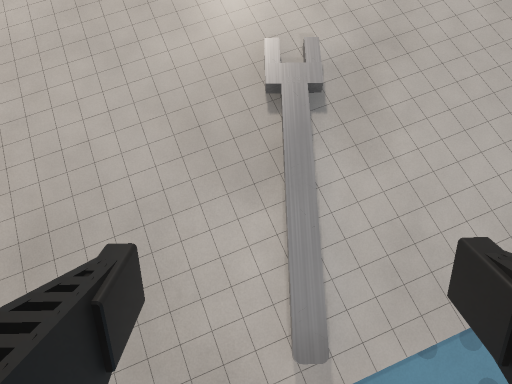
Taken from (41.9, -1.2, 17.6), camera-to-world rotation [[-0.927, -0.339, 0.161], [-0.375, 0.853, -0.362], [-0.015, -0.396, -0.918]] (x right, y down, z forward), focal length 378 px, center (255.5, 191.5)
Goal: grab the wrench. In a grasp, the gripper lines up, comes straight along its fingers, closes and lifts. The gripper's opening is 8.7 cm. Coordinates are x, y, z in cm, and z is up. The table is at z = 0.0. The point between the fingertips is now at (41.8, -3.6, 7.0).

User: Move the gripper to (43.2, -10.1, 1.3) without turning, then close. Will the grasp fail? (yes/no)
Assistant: no
